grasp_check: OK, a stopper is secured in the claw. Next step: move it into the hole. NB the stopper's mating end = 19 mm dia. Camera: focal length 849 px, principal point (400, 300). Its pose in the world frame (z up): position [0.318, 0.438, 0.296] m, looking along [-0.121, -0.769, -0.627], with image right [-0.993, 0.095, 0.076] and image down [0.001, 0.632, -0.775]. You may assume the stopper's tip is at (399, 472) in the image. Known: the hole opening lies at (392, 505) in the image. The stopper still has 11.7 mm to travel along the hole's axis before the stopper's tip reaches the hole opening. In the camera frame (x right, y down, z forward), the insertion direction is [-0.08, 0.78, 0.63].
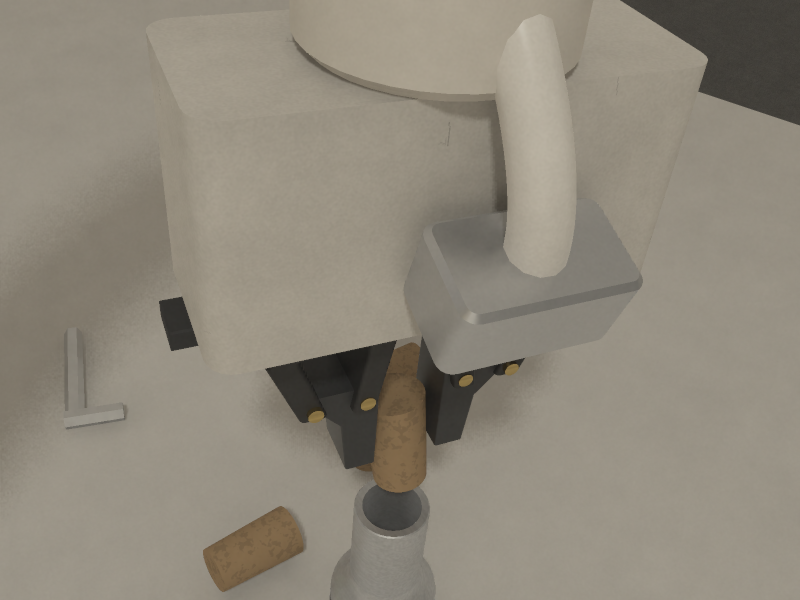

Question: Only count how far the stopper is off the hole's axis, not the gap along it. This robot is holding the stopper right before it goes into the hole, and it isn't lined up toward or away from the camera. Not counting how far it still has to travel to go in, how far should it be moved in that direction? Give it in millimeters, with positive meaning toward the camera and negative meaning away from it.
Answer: +4.6 mm

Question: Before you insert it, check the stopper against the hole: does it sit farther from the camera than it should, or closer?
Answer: Farther

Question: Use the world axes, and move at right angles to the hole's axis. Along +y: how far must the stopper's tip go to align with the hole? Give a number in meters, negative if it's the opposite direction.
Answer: 0.0043

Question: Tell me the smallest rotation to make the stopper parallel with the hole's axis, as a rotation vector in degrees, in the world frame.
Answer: [-6, -8, 0]

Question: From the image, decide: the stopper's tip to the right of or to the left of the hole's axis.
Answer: Right

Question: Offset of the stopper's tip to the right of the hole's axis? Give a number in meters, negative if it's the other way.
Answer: 0.0012

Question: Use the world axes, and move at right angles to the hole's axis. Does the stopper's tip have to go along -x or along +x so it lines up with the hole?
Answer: +x

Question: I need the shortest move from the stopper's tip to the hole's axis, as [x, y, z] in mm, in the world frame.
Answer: [2.1, 4.3, 0.0]

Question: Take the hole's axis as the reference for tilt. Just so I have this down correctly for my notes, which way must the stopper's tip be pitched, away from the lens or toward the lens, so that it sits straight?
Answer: Away

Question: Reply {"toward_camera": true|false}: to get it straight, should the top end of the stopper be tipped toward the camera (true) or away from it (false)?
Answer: {"toward_camera": true}
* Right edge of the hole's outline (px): (421, 509)
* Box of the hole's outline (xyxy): [362, 481, 421, 530]
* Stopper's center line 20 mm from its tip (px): (395, 426)
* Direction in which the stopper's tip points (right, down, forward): [0.07, 0.83, 0.56]
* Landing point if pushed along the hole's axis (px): (397, 494)
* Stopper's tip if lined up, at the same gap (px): (394, 483)
